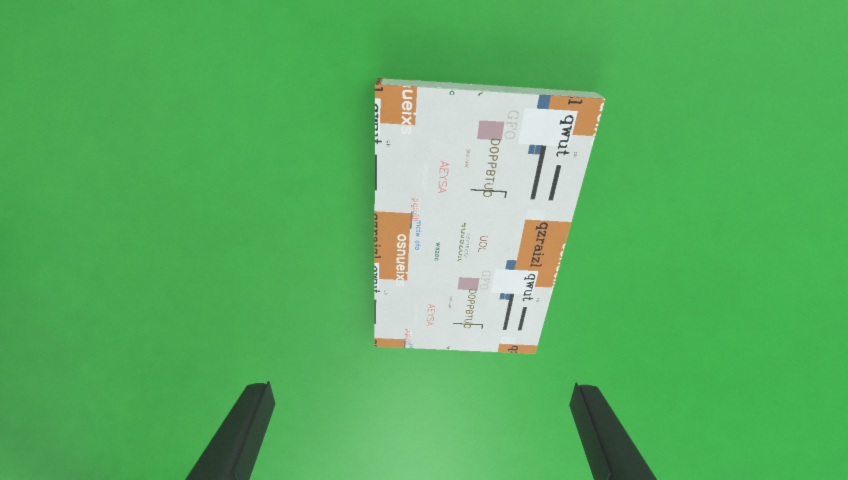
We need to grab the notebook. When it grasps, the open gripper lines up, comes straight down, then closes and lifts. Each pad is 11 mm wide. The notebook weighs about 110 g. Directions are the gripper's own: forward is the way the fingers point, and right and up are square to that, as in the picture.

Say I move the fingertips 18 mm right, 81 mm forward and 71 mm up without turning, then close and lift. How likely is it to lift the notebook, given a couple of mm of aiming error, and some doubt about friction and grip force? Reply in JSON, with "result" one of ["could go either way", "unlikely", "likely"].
{"result": "could go either way"}
